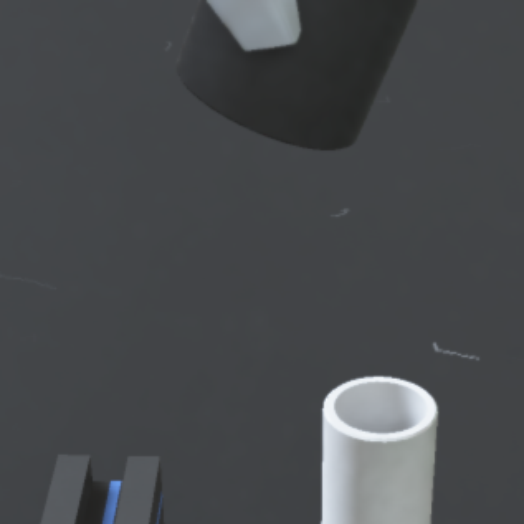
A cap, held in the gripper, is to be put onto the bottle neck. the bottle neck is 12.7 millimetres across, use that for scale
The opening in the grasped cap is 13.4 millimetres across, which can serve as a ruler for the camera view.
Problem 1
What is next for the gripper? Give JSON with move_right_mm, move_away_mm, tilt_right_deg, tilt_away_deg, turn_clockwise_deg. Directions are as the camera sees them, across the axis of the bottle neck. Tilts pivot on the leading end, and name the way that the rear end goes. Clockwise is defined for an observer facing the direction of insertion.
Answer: {"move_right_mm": 12.0, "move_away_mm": 5.4, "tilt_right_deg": -22, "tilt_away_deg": -4, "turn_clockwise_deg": 0}
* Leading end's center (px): (267, 101)
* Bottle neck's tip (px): (380, 406)
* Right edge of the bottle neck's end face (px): (437, 407)
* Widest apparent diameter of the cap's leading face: 196 px
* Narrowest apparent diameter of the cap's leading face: 64 px
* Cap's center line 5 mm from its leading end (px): (286, 53)
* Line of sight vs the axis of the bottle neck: 56°
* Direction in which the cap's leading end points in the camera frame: [-0.38, 0.78, 0.49]
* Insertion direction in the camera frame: [-0.02, 0.81, 0.58]
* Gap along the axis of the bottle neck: 38 mm
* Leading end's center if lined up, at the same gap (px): (393, 81)
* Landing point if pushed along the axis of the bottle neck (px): (270, 433)
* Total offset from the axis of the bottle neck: 13 mm
